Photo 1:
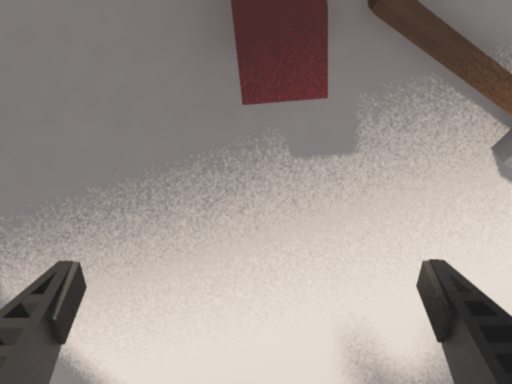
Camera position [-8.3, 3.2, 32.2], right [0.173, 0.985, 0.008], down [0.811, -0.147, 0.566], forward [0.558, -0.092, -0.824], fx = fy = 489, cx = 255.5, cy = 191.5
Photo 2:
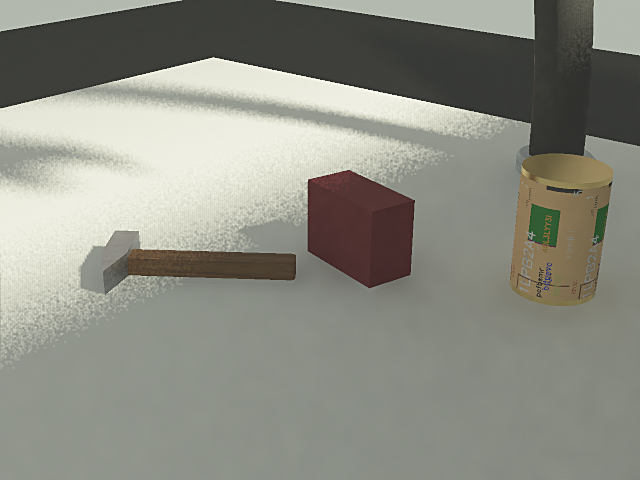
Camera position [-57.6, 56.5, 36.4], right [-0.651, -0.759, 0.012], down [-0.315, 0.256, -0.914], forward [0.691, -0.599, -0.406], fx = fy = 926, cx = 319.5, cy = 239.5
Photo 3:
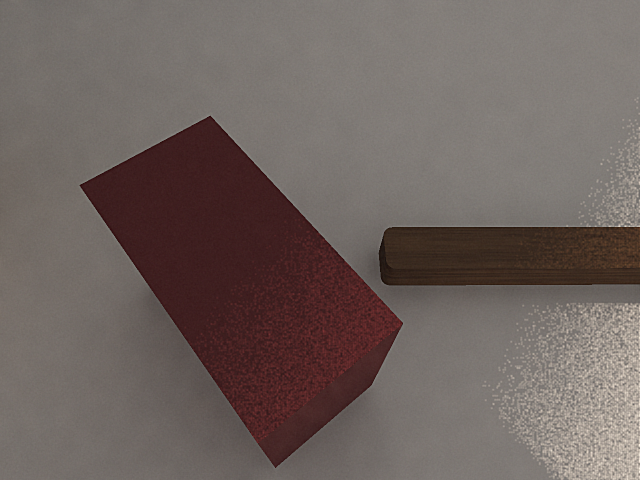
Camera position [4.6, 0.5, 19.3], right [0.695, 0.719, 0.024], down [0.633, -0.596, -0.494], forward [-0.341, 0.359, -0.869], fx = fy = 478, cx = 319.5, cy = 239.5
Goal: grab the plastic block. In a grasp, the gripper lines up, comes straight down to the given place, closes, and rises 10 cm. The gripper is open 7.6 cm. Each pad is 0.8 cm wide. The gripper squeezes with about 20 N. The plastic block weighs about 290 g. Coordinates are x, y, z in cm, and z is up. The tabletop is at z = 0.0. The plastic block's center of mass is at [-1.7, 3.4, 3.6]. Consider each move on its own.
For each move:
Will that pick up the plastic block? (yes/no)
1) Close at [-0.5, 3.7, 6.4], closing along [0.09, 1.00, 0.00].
yes
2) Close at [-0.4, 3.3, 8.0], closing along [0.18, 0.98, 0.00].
no
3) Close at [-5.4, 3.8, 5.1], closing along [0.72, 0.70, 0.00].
no
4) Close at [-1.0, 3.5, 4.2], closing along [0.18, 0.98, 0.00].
yes
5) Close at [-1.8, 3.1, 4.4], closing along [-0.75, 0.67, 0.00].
no
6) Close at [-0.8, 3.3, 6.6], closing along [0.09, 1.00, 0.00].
yes
